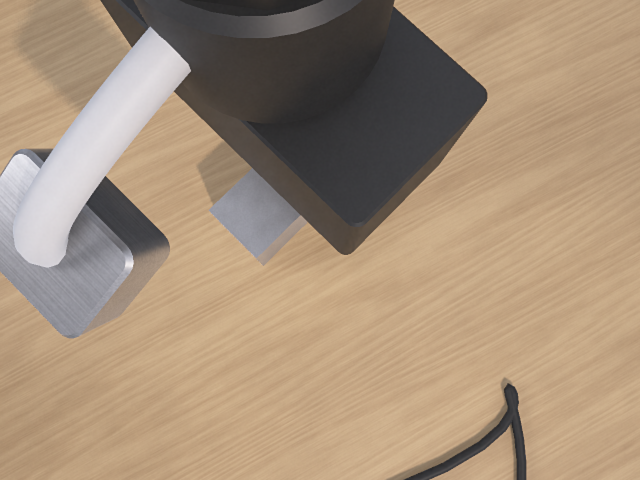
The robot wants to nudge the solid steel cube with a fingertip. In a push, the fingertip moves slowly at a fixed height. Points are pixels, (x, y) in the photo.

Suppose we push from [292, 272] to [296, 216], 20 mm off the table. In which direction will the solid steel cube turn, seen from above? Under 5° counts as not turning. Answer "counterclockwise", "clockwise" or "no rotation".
counterclockwise
